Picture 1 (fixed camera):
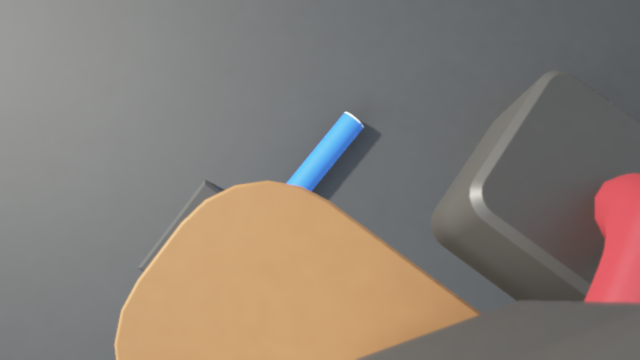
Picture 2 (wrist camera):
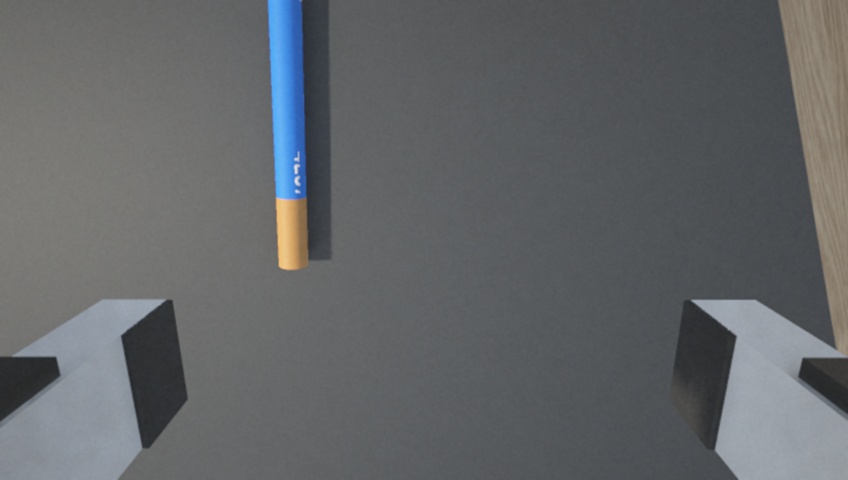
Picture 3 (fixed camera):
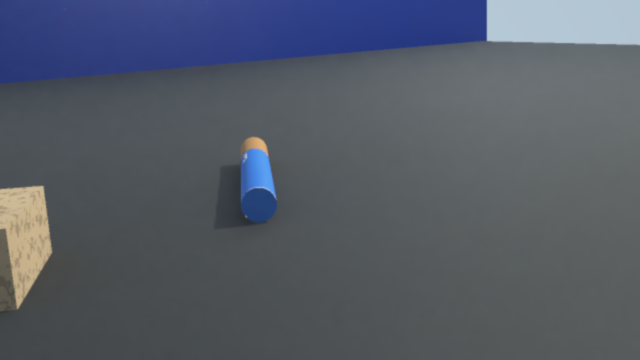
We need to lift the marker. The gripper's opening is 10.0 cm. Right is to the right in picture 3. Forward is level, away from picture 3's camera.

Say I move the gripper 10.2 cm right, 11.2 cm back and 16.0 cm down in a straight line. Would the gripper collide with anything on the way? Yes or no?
No
